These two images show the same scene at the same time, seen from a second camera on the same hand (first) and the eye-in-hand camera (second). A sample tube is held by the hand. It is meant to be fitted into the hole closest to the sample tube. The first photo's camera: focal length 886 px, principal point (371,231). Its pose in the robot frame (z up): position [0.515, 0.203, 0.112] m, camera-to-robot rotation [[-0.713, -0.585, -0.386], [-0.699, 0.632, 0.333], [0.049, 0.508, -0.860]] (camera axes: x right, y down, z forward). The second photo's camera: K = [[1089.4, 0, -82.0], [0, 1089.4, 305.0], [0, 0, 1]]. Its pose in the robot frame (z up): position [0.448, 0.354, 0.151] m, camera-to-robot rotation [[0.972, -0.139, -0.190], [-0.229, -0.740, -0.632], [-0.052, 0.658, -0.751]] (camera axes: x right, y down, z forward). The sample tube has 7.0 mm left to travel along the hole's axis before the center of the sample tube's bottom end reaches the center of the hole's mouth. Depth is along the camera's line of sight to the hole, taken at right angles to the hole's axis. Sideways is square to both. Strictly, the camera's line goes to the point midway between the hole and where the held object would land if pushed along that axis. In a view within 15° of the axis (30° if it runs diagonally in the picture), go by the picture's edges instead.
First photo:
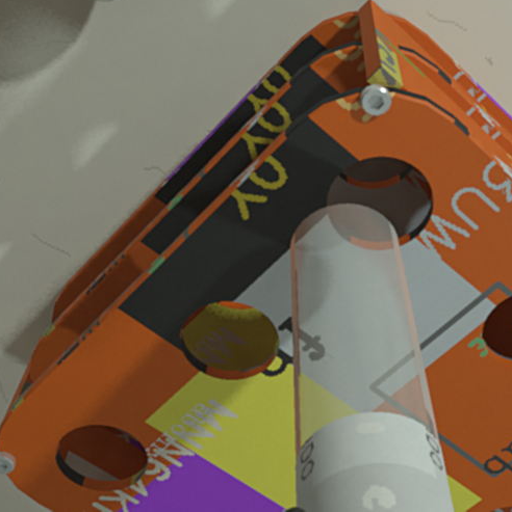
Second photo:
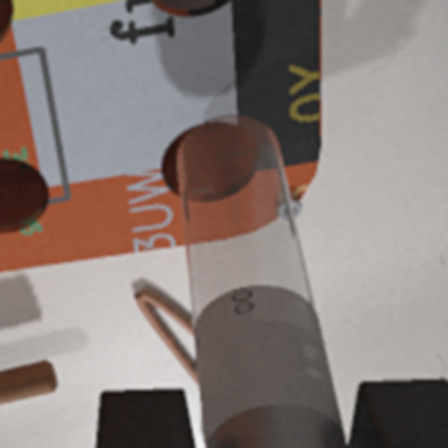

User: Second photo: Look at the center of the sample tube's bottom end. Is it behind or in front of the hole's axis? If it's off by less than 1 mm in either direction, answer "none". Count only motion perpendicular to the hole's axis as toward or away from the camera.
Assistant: In front
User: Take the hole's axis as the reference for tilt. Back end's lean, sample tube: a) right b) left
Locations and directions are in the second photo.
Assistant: b
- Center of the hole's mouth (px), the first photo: (380,204)
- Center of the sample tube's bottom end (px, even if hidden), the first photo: (344,245)
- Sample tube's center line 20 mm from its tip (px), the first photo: (354,333)
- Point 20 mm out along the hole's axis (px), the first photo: (389,277)
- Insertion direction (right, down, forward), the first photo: [-0.05, -0.51, 0.86]
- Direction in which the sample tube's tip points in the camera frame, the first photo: [-0.09, -0.55, 0.83]
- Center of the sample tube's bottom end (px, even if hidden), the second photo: (227,154)
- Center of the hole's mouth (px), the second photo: (209,163)
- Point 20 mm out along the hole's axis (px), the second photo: (229,235)
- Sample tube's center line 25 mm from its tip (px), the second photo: (242,251)
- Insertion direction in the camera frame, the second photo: [0.05, -0.66, 0.75]
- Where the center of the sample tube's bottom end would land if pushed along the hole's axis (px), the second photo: (220,130)
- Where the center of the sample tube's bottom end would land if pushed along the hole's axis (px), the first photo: (343,222)
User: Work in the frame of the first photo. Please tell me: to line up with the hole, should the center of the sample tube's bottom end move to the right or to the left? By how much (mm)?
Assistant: 5.9 mm right
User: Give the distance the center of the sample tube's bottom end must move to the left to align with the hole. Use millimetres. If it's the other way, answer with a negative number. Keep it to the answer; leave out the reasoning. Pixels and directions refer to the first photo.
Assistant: -5.9
